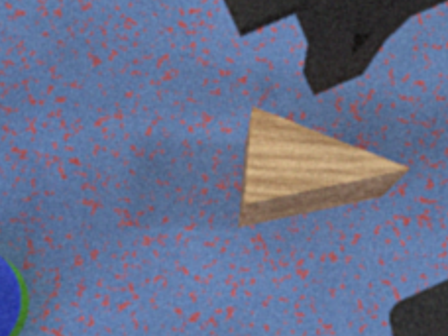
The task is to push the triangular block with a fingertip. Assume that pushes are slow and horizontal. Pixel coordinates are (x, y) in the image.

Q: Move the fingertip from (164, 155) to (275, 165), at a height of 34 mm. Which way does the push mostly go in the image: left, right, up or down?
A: right

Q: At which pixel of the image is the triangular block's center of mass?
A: (294, 175)

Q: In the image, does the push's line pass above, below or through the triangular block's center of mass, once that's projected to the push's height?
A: Through it

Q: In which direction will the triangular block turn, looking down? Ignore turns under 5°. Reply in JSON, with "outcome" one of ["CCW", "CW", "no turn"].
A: {"outcome": "no turn"}
